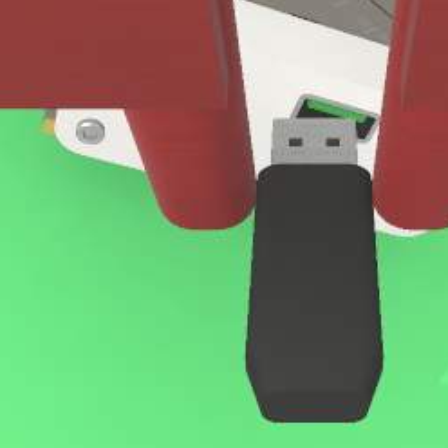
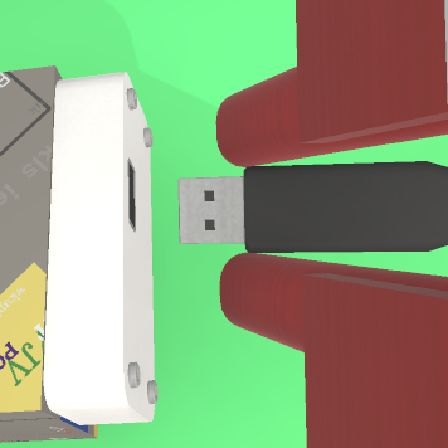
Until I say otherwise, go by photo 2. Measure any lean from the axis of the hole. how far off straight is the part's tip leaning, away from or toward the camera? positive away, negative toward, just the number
+2°

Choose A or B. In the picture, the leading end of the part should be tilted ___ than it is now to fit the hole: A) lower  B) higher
A

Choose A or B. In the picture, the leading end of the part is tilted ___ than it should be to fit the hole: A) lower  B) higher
B

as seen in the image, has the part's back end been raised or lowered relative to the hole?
it's been lowered.

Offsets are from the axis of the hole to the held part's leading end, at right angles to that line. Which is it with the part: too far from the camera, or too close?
Too close to the camera, 6.3 mm.

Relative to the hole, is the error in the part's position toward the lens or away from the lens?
Toward the lens

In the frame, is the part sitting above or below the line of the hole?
Below
